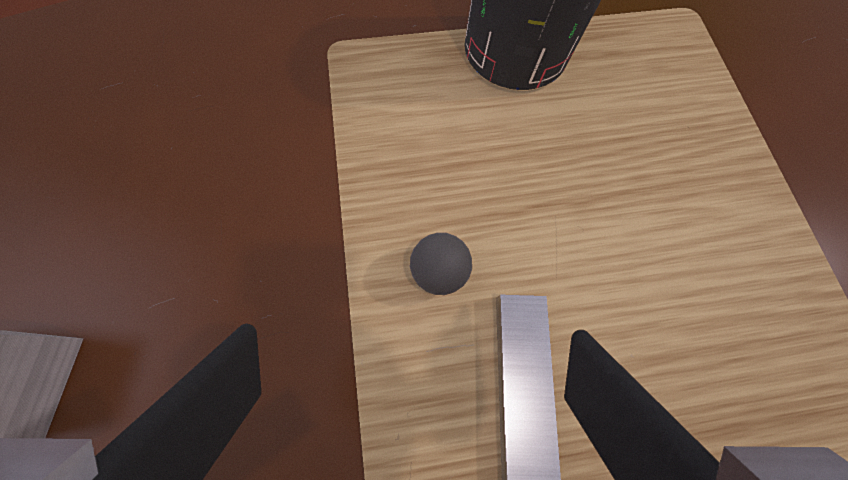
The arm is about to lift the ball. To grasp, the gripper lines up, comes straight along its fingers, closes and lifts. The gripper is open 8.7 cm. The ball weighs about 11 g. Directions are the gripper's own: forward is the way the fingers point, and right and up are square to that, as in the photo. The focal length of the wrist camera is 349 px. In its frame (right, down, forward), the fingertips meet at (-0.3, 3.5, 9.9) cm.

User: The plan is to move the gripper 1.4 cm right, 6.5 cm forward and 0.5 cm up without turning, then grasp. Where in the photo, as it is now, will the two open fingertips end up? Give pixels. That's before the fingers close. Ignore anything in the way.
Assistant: (353, 274) and (541, 277)

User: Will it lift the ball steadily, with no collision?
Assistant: No.

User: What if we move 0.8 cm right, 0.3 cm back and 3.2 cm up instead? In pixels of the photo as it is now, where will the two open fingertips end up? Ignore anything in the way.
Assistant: (277, 253) and (616, 260)

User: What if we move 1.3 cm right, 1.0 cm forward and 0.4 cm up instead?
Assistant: (316, 333) and (597, 338)

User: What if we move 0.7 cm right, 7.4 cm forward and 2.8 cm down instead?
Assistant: (343, 332) and (514, 335)

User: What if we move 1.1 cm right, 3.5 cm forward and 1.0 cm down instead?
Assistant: (331, 336) and (555, 340)

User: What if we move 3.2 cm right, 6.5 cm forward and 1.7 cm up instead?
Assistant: (390, 249) and (580, 253)

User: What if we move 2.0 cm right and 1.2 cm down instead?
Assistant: (333, 400) and (631, 404)
